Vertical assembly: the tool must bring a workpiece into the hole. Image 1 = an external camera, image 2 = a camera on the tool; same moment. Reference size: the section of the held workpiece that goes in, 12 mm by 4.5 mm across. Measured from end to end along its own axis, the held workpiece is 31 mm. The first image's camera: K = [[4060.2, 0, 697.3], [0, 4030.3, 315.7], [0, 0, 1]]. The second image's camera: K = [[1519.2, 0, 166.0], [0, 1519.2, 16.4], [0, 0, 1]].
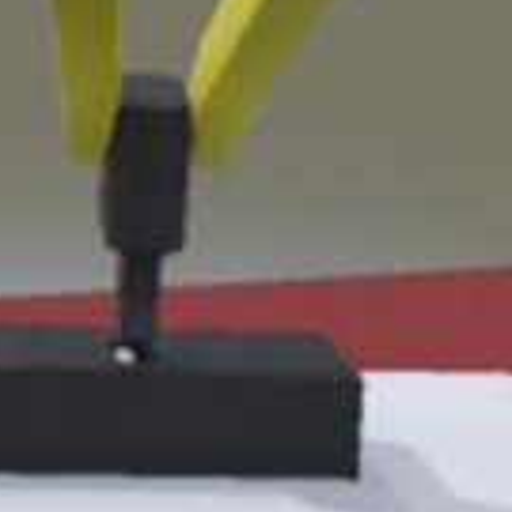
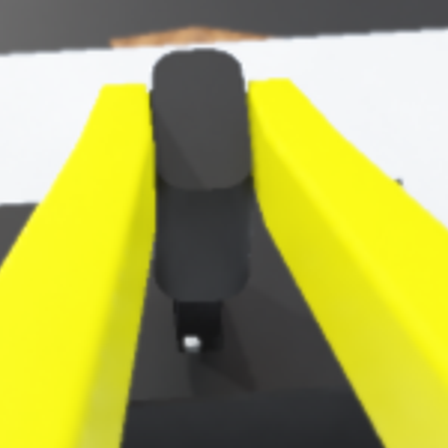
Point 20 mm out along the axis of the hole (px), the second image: [198, 183]
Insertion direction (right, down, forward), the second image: [0.00, 0.76, 0.65]
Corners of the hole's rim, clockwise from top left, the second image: [168, 263], [213, 260], [225, 350], [178, 353]
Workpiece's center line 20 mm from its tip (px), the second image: [199, 182]
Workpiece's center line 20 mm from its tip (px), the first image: [144, 173]
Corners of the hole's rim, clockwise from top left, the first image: [106, 340], [147, 342], [161, 361], [119, 360]
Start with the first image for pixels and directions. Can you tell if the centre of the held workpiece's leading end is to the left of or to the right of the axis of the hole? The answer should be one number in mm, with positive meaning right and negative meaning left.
0.0
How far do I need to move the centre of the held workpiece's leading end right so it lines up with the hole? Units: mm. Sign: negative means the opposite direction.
0.0
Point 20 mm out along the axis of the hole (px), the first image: [142, 192]
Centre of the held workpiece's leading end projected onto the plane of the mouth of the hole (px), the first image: [134, 351]
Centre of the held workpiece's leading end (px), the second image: [196, 291]
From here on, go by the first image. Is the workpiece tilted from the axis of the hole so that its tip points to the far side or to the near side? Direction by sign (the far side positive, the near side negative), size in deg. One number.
+6
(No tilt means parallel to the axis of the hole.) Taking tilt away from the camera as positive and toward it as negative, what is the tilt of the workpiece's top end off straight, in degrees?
-6°
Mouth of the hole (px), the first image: [133, 351]
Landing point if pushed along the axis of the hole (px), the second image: [196, 307]
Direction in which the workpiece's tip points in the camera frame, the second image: [0.00, 0.68, 0.73]
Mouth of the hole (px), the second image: [196, 305]
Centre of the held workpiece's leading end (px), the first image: [135, 328]
